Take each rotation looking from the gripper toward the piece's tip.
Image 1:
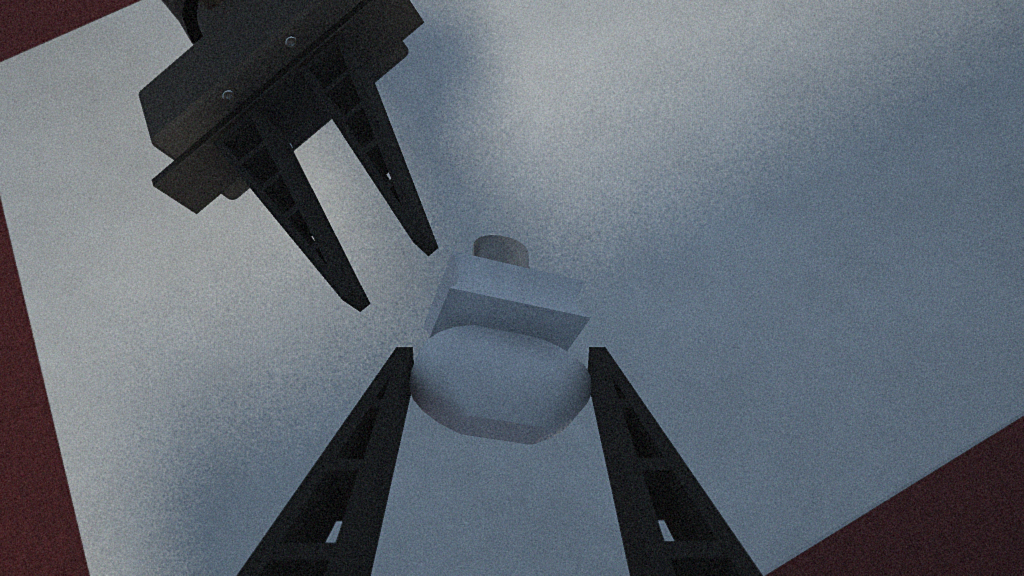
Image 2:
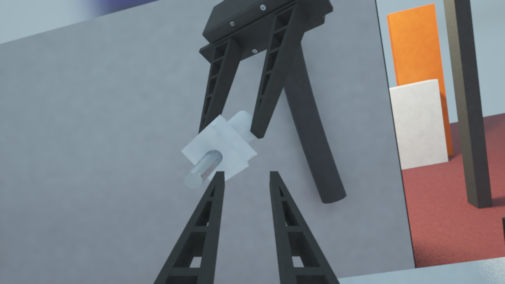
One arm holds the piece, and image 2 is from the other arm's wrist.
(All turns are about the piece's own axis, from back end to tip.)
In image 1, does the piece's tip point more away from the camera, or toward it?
Away
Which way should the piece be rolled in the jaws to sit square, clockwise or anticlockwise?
Anticlockwise
